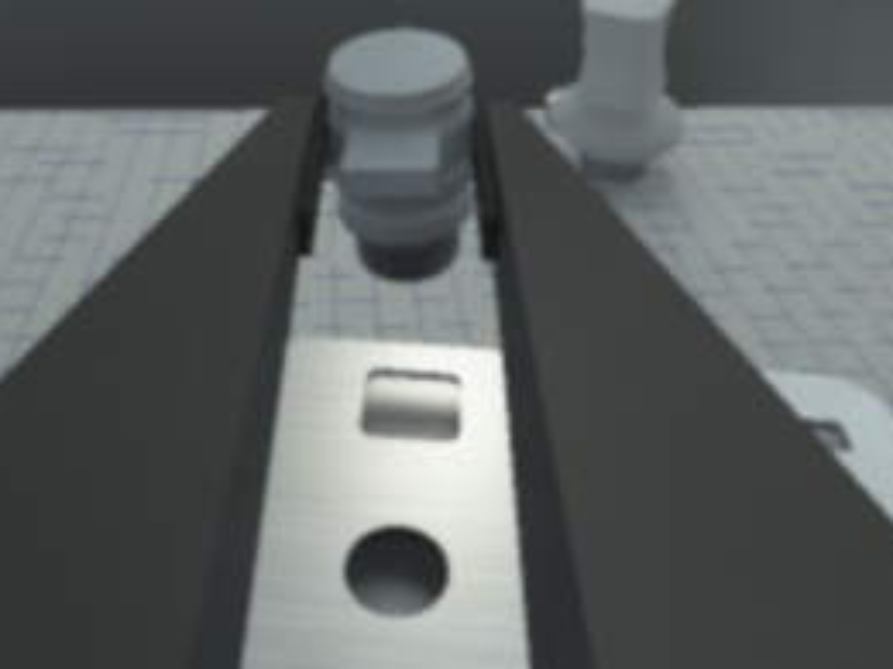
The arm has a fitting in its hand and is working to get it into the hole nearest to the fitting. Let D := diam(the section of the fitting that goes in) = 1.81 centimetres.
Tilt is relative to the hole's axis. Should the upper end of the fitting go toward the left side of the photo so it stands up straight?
No
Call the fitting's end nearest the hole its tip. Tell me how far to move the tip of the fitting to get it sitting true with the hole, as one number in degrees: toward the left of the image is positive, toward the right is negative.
5°
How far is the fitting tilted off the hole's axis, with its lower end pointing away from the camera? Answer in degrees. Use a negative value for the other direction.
+6
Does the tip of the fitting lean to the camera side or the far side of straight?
It leans to the far side, by 6°.
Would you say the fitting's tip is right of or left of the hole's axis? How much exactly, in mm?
0.5 mm left
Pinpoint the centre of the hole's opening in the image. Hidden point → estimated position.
(397, 569)
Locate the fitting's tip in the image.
(408, 249)
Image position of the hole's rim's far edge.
(398, 524)
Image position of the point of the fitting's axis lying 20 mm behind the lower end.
(402, 149)
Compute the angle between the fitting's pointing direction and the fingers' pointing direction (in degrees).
89
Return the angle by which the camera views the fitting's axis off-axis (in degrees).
51
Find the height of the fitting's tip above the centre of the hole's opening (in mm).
69.0
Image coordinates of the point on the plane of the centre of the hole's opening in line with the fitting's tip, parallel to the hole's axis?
(394, 568)
